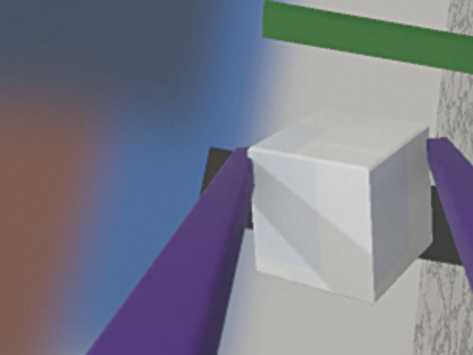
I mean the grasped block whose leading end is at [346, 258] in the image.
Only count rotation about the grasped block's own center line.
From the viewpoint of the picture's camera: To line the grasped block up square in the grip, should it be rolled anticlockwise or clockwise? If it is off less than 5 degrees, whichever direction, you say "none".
anticlockwise
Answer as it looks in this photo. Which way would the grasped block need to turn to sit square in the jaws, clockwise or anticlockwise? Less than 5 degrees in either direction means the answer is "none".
anticlockwise
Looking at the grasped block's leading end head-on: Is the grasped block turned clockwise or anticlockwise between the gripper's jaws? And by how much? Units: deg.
anticlockwise, 30.8 degrees
